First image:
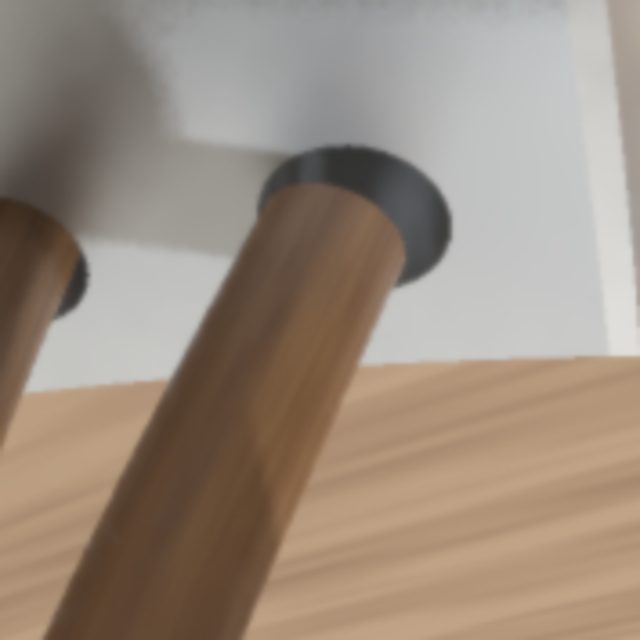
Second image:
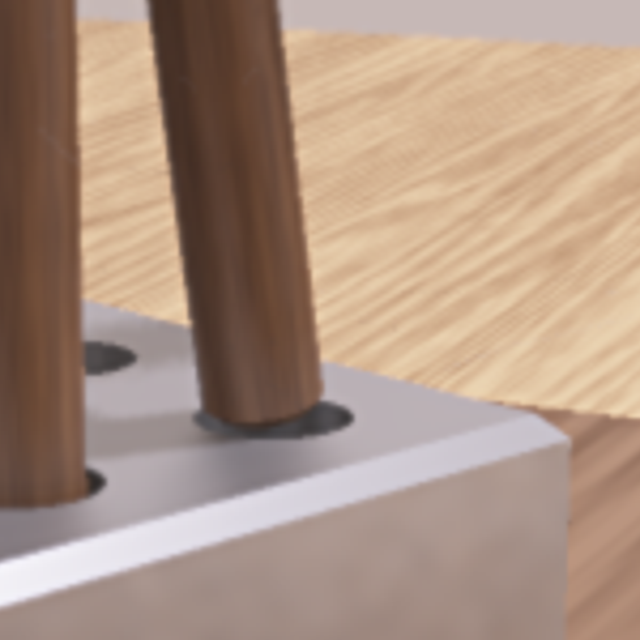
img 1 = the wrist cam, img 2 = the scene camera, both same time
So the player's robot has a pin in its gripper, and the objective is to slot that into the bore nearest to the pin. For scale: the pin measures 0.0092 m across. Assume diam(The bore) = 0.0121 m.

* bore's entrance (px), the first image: [354, 221]
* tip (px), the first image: [337, 229]
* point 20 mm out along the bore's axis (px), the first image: [294, 465]
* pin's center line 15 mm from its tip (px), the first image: [248, 409]
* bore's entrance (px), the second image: [273, 417]
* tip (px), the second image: [263, 409]
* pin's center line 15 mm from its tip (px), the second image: [240, 219]
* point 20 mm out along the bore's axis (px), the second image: [273, 151]
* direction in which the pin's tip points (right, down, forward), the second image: [0.14, 0.90, 0.41]
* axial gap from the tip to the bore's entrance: 0.8 mm
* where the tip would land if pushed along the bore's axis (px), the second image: [263, 419]
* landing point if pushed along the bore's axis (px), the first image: [339, 221]

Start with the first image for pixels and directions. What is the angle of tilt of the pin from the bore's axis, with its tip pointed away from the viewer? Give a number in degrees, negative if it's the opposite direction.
-5

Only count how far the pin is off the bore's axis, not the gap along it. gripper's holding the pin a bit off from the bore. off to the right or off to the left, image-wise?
to the left

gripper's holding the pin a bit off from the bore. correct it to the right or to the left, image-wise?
to the right

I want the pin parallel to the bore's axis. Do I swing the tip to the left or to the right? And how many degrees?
9° left

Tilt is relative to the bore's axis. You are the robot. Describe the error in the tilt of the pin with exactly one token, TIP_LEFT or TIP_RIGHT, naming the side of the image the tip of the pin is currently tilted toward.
TIP_RIGHT
